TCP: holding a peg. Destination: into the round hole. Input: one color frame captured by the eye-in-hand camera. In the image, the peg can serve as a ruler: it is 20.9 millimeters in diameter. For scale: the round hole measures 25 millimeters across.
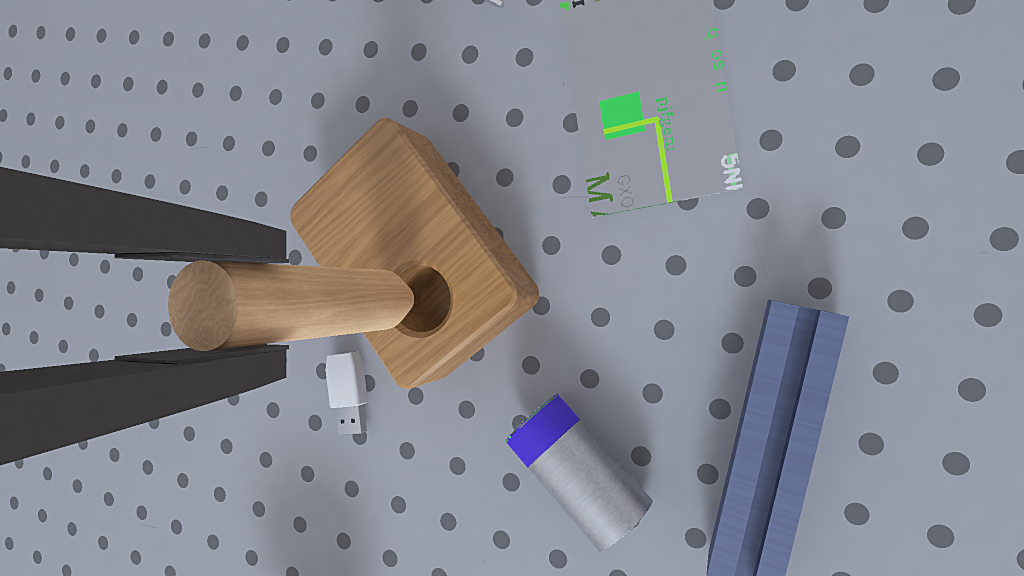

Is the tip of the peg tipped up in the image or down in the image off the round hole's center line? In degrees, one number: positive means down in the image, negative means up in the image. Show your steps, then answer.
Tip at [400, 299]
50 mm back along its center line: [313, 302]
If it were straight, that would be at [313, 302]
The difference has a component of 0.0 px down in the image
At about 3.44 px/mm, that's 0.0 / 3.44 = 0.0 mm
Its back end leans asin(0.0 / 50) = 0° that way
So: 0

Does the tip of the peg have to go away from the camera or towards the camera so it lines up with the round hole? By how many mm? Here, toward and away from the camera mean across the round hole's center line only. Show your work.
Tip at [400, 299], round hole at [417, 298]
Gap along the axis ≈ 3.0 mm
Pushed straight in, it lands at [405, 298]
Its miss has a component of 12.8 px away from the camera
Scale that way ≈ 2.38 px/mm
Offset = 12.8 / 2.38 = 5.4 mm
So: towards, 5.4 mm

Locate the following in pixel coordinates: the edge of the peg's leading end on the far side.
[387, 299]

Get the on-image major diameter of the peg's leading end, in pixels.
30 px

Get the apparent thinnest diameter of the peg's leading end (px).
26 px

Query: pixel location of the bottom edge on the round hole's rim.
[418, 332]

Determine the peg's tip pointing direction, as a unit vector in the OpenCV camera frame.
[0.34, 0.00, 0.94]

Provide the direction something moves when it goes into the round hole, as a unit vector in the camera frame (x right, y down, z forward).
[0.34, 0.00, 0.94]
